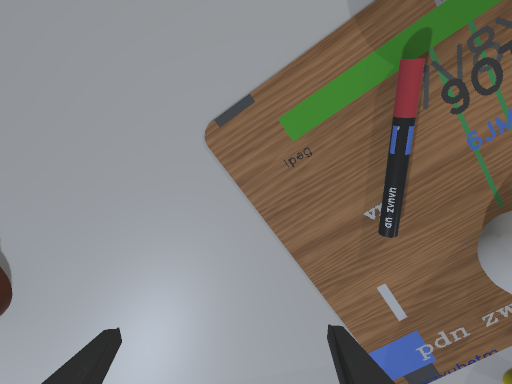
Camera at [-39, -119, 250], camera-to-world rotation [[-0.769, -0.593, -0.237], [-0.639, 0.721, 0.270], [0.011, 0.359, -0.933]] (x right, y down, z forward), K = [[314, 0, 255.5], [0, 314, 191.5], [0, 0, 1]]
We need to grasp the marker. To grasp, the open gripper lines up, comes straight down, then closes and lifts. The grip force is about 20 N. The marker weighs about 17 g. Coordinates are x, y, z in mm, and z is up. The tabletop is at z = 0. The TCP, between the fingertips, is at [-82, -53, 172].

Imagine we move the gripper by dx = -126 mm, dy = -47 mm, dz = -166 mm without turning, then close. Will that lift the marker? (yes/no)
yes

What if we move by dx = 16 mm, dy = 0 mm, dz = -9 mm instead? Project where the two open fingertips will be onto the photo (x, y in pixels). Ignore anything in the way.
[91, 289] and [287, 286]

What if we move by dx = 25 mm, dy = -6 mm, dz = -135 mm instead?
[170, 159] and [264, 158]
